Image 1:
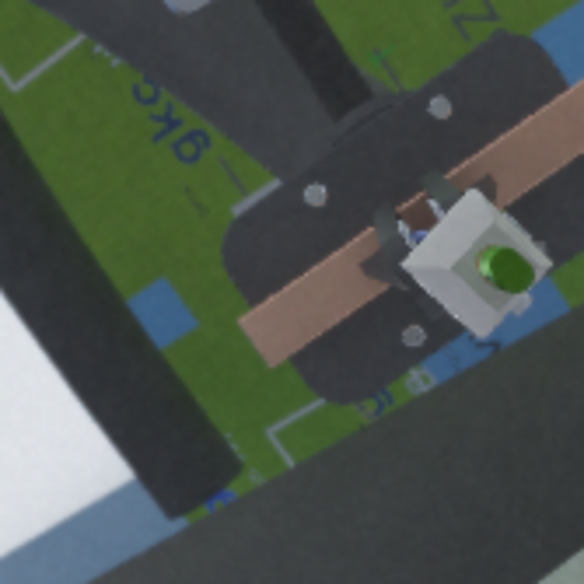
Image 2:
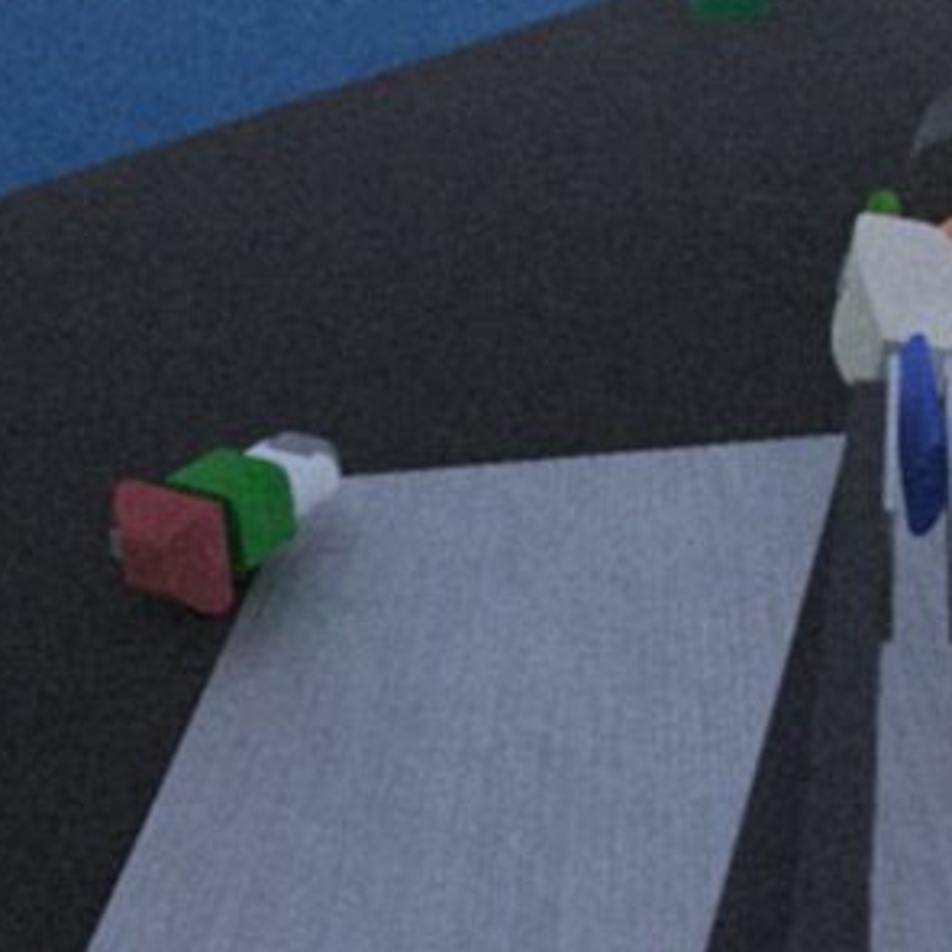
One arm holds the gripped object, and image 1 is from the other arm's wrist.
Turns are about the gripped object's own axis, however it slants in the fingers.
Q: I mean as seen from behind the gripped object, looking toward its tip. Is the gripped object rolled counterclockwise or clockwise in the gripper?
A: clockwise
